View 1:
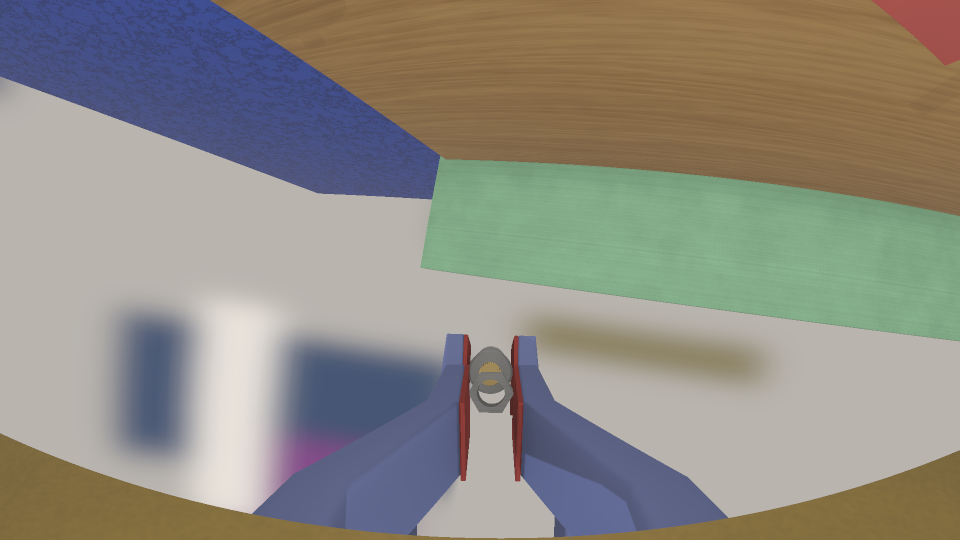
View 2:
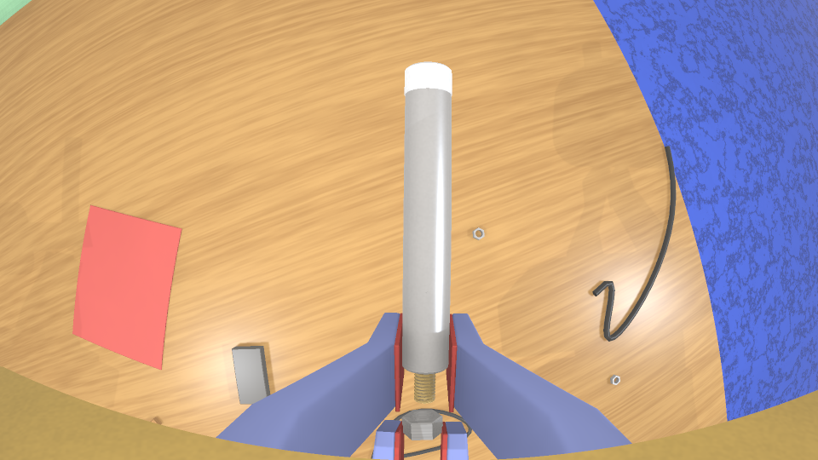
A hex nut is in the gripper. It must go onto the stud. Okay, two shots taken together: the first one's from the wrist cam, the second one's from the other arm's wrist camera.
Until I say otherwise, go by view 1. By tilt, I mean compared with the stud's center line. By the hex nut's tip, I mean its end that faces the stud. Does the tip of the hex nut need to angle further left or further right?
Further left

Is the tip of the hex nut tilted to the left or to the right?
The tip is tilted to the right.

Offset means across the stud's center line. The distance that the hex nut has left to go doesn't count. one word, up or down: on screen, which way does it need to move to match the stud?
up

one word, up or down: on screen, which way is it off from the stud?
down
